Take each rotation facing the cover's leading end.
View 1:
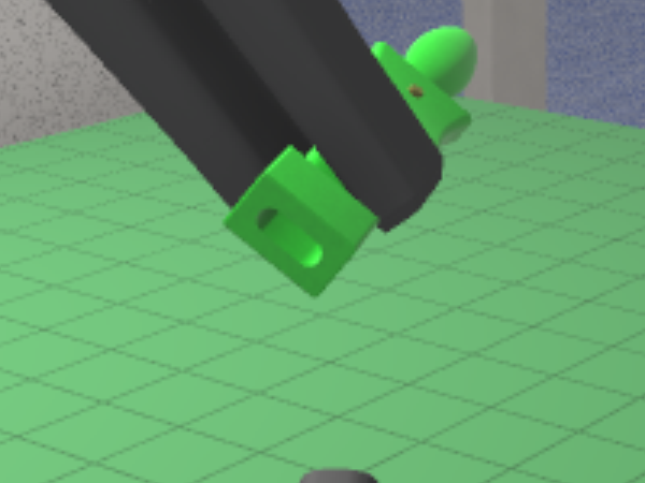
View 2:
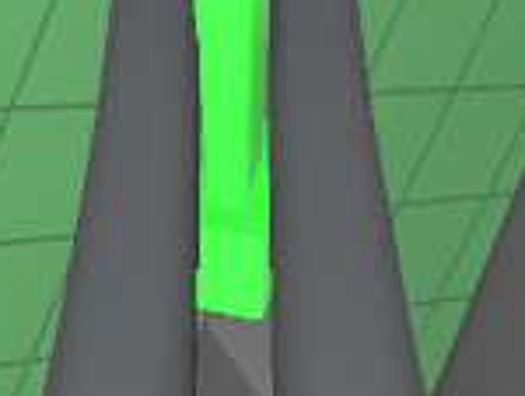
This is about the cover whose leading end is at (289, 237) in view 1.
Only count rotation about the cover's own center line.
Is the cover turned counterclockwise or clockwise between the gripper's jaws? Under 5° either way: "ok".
Counterclockwise
